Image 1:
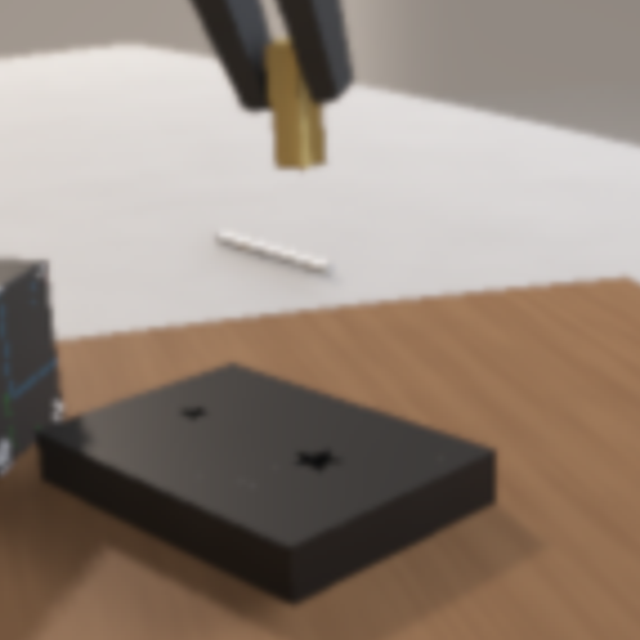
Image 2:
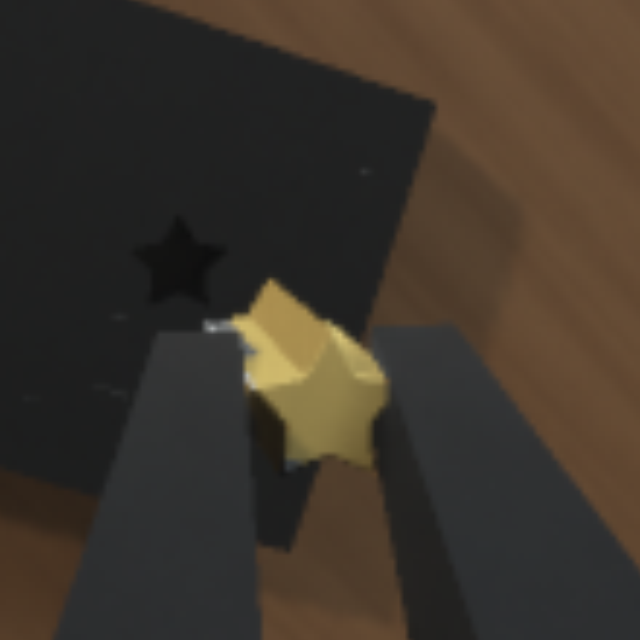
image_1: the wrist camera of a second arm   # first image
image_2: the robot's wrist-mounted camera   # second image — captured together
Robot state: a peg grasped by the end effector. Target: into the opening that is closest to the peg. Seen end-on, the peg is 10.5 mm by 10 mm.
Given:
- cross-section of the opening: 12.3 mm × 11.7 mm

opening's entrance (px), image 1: [316, 460]
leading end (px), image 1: [300, 166]
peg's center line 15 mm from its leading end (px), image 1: [295, 91]
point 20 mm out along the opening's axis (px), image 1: [312, 371]
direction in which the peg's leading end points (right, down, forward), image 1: [0.04, 0.90, 0.43]
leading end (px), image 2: [267, 344]
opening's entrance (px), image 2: [178, 265]
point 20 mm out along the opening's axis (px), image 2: [200, 279]
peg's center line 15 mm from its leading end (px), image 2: [301, 380]
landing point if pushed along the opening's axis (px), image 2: [175, 276]
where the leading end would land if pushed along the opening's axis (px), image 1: [311, 462]
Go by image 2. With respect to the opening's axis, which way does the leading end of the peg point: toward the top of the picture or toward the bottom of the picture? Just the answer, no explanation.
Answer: up
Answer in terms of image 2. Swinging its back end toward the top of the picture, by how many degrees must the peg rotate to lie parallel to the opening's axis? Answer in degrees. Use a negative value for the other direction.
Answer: 3
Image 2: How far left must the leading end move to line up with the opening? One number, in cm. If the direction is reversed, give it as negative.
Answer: -0.04
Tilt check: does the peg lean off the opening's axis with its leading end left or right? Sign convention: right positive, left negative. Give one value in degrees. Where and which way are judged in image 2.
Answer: 1
